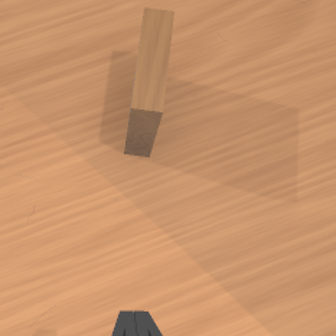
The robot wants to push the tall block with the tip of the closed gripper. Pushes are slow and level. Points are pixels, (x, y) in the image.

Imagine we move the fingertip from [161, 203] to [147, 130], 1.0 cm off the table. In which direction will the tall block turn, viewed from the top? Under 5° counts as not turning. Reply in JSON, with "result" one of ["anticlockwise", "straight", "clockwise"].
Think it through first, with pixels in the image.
In the image, it goes mostly up.
The center of mass is at [147, 88]. Projected to the push's height, it's at [143, 107].
The push's line passes through the center of mass.
Pushing up, through the center of mass, slides it with almost no turn.
Answer: {"result": "straight"}
